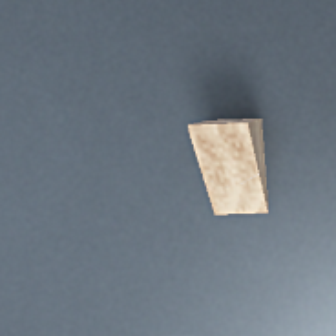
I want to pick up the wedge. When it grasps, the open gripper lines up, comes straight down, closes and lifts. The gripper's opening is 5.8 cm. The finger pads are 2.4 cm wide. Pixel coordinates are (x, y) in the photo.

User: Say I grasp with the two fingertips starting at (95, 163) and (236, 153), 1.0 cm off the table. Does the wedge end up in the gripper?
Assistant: No.
